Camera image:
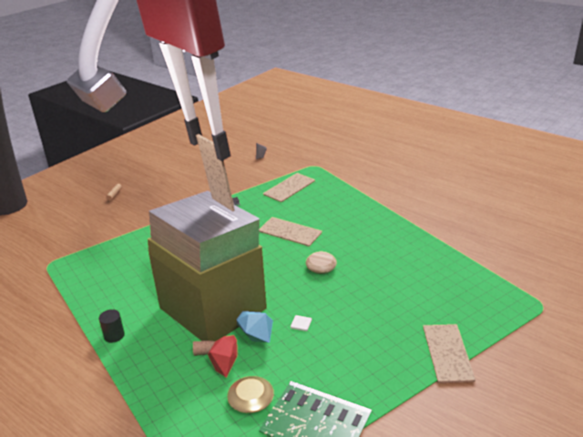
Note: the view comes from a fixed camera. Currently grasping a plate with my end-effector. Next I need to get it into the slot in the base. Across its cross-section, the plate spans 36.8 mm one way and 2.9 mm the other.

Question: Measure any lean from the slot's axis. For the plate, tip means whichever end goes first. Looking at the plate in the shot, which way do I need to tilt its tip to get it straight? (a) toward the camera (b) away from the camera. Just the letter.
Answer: a
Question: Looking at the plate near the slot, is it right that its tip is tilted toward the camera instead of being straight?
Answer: No
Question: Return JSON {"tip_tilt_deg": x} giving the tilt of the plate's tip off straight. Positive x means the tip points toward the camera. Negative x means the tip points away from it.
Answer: {"tip_tilt_deg": -10}
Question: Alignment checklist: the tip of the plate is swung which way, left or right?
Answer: right
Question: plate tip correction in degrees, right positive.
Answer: -11
